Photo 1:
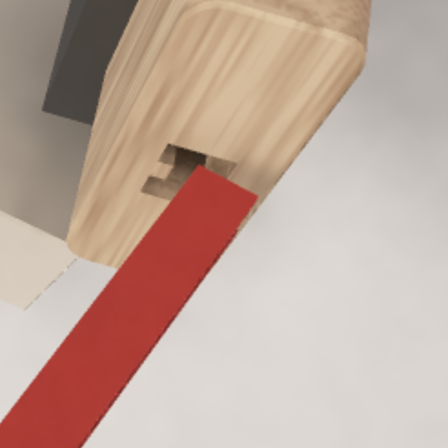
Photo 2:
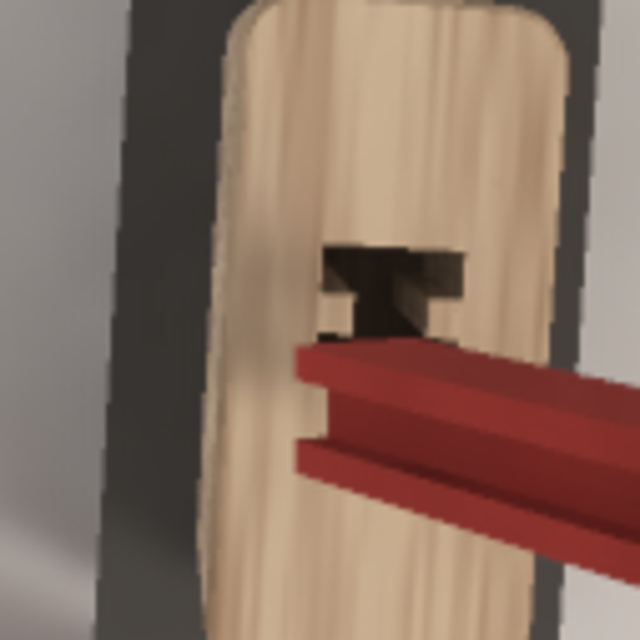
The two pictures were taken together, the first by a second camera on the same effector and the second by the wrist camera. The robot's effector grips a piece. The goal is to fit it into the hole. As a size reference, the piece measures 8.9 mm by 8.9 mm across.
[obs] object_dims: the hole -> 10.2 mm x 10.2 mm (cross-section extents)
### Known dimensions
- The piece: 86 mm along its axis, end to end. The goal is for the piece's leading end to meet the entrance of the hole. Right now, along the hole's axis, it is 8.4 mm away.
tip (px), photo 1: (216, 202)
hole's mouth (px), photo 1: (187, 178)
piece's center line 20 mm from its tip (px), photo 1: (145, 298)
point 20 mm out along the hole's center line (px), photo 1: (167, 287)
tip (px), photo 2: (353, 404)
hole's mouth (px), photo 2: (390, 316)
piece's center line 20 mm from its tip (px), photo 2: (485, 440)
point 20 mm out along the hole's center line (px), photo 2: (415, 344)
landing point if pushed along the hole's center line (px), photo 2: (345, 390)
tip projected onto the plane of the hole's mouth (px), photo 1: (224, 156)
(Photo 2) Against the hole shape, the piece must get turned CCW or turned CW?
CW
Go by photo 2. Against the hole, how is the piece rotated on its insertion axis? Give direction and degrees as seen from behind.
Anticlockwise 4°
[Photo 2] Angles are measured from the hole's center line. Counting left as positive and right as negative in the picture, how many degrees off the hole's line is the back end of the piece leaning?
-21°
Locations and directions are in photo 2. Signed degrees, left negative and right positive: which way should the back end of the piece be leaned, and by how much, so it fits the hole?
-21°
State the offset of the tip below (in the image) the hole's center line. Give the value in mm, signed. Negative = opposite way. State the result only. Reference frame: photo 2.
5.3
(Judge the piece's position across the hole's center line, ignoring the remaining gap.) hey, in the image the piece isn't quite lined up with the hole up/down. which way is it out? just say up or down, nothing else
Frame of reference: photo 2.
down
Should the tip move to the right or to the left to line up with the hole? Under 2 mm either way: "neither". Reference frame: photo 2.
right
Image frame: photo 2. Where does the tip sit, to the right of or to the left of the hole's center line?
left
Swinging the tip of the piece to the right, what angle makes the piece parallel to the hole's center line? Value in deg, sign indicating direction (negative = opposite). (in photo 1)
-20
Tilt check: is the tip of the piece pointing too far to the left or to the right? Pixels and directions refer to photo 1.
right
